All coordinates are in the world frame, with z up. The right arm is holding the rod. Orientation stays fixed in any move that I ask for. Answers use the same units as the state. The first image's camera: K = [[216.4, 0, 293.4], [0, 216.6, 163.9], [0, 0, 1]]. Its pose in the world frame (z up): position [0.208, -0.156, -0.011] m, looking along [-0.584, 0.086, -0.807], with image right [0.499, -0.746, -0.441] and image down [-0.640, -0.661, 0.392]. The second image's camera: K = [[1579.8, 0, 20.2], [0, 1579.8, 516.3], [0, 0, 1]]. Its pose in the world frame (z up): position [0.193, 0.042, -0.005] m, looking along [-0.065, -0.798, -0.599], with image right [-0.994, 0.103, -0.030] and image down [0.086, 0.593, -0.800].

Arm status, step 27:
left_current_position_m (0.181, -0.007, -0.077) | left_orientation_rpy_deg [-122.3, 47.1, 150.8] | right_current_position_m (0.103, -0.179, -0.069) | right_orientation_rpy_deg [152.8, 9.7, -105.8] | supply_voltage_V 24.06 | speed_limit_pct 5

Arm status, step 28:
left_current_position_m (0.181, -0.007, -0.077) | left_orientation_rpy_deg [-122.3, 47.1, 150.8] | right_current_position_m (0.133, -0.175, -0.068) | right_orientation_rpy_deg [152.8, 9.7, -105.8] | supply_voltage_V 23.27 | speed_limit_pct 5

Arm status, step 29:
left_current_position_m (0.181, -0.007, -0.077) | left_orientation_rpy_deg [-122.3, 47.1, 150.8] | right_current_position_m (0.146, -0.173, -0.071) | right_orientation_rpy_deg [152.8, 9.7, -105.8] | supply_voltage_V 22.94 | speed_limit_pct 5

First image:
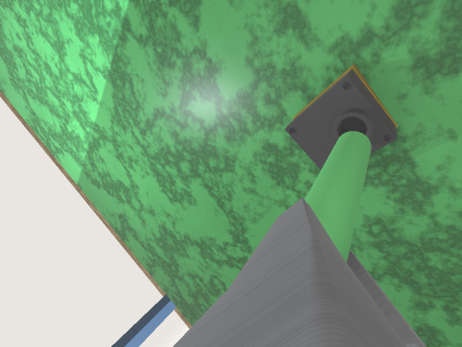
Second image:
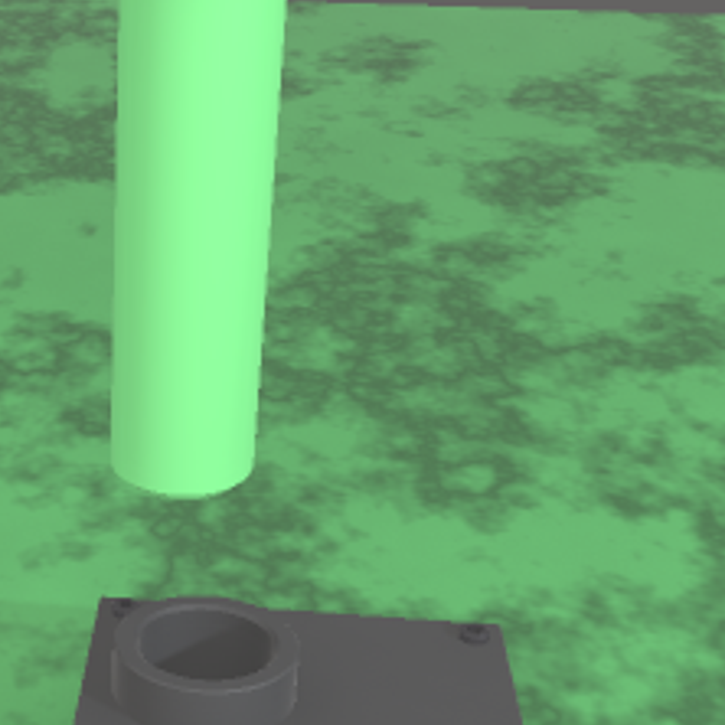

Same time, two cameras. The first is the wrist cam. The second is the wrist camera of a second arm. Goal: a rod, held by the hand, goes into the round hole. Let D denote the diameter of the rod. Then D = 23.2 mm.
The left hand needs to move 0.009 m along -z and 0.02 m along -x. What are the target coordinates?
(0.161, -0.007, -0.086)

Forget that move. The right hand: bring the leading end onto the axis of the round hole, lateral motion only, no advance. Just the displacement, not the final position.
(-0.005, 0.002, 0.000)
